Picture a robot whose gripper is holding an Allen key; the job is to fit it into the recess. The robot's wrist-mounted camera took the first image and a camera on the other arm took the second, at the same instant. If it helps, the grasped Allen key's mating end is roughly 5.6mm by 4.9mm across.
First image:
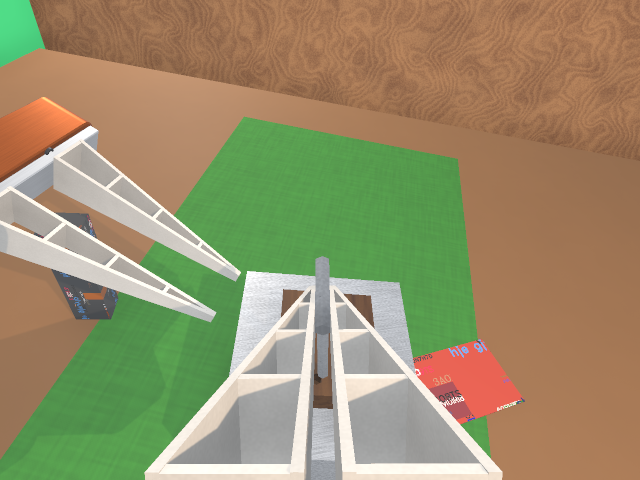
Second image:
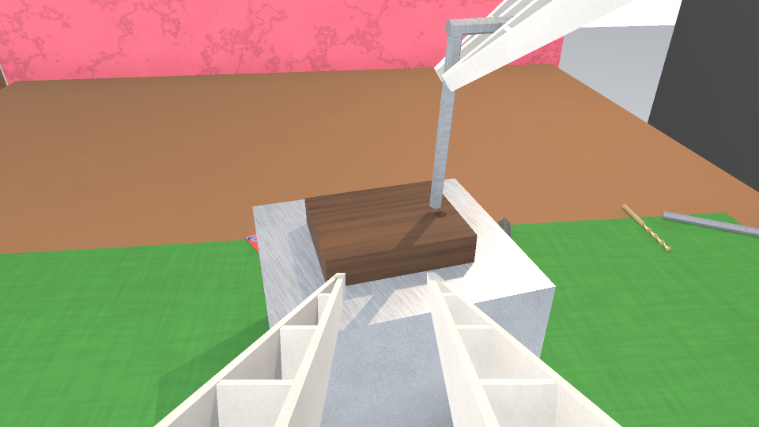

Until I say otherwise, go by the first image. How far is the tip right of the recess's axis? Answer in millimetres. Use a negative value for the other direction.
+2
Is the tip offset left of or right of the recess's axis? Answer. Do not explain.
right
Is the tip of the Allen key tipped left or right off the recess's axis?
right
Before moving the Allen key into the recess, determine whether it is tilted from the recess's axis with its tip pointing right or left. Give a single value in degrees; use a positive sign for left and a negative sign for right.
-7
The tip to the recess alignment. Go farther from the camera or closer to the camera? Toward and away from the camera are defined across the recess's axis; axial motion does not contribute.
closer
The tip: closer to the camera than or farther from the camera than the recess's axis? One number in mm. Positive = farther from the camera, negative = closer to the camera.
+2
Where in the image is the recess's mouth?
(316, 379)
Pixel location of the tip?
(322, 373)
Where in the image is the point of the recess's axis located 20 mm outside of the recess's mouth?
(321, 357)
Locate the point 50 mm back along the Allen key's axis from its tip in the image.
(322, 311)
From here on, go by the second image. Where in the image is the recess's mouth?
(440, 214)
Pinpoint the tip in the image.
(435, 205)
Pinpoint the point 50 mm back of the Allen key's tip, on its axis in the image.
(447, 98)
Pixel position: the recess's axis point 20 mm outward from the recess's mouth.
(442, 173)
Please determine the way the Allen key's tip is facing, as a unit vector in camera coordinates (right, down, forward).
[-0.03, 0.79, 0.61]
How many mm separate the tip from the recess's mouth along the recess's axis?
3 mm
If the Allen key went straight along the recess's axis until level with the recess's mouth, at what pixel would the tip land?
(434, 211)
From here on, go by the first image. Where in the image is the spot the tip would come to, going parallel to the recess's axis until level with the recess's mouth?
(322, 376)
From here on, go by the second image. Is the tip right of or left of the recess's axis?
left
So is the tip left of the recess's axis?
yes
